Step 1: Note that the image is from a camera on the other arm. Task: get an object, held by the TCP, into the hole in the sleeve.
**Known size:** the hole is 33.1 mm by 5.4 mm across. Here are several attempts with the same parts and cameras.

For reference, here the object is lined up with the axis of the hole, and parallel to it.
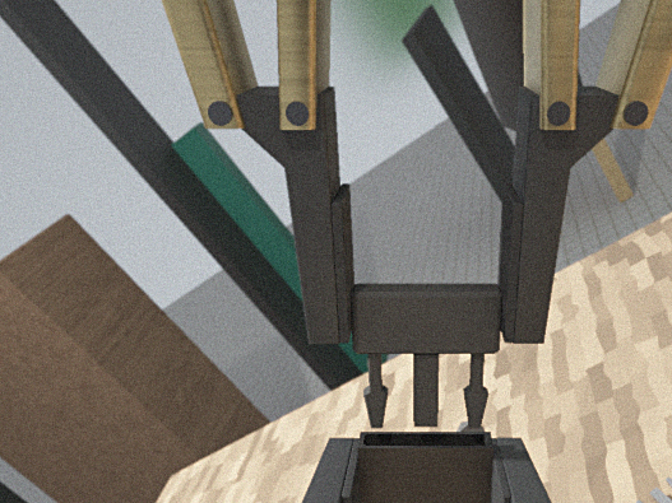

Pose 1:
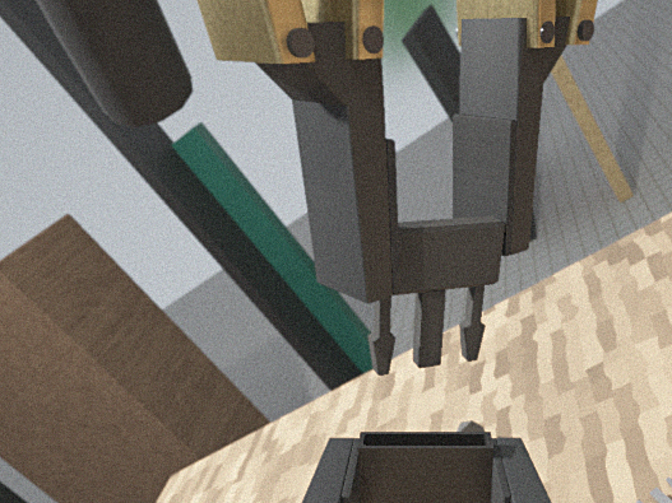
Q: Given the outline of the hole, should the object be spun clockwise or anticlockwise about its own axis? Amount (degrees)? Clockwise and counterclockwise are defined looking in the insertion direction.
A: Clockwise, 23°
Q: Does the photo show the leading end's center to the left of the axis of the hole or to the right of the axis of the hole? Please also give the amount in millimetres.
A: Right, 0.1 mm
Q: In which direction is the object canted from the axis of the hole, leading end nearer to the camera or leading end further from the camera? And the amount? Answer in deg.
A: 0°
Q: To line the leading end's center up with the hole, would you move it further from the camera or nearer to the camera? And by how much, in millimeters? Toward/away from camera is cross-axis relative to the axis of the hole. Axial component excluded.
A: Nearer, 9.1 mm
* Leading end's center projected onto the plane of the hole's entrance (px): [426, 421]
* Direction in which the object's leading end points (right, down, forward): [-0.05, 0.88, 0.47]
